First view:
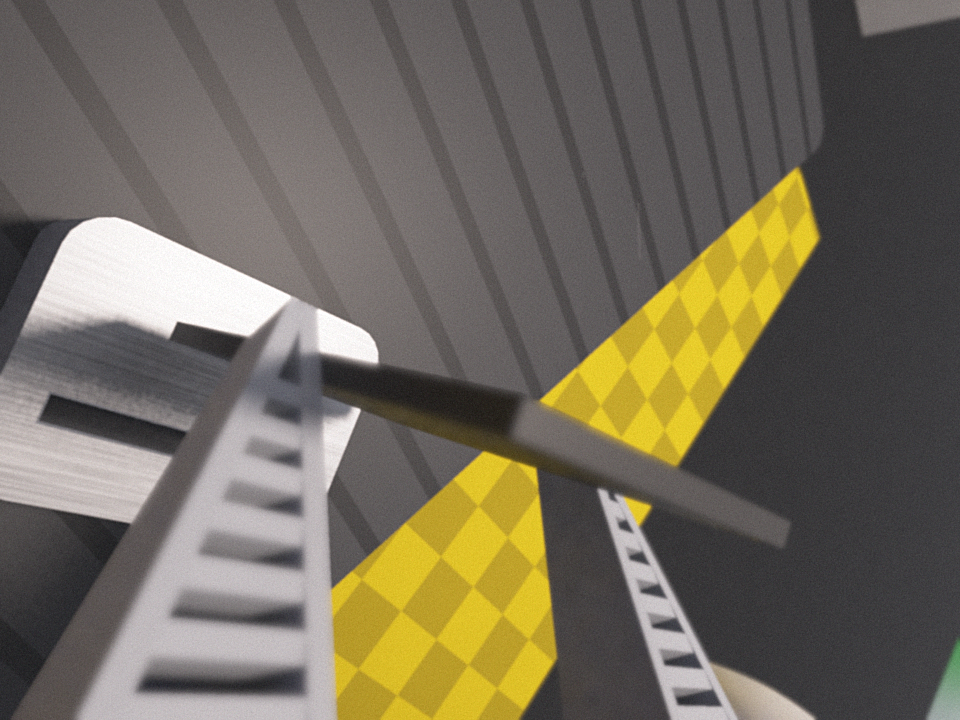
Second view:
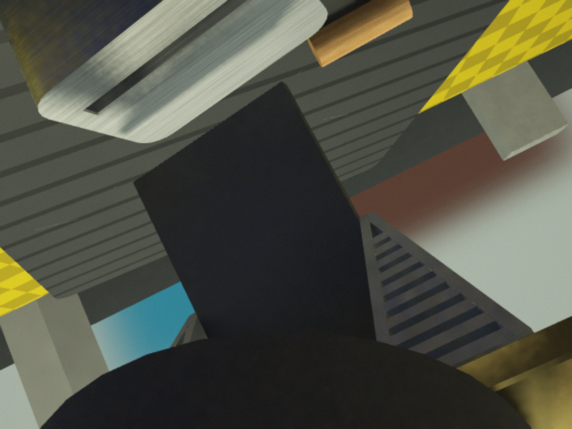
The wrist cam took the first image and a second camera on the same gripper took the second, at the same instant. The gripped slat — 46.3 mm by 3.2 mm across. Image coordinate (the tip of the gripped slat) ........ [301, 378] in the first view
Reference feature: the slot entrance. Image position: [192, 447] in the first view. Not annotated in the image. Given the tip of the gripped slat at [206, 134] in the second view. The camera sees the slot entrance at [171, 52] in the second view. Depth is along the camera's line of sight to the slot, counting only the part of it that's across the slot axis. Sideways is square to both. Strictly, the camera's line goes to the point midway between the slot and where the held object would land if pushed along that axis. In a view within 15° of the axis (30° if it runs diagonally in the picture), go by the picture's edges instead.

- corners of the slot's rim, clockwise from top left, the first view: [51, 394], [310, 467], [302, 488], [38, 421]
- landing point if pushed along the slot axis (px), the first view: [274, 367]
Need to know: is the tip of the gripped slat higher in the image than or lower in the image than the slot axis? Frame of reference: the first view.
higher
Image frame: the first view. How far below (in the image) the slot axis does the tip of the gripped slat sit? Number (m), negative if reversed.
-0.020
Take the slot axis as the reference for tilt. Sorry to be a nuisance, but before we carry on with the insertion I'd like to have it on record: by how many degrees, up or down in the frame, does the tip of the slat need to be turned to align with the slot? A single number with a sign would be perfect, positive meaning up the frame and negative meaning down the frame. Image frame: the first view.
+3°
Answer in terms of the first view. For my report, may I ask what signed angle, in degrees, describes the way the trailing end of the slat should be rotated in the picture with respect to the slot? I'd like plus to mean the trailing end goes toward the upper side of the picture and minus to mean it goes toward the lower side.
-3°
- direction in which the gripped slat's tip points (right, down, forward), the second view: [-0.46, -0.87, 0.17]
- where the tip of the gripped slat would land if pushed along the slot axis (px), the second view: [186, 93]
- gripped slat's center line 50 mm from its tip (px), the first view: [488, 433]
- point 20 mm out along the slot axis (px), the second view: [210, 129]
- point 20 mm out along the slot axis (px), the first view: [231, 479]
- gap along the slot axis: 0.012 m
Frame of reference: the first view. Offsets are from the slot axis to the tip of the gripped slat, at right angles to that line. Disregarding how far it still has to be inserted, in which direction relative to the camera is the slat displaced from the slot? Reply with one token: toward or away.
away
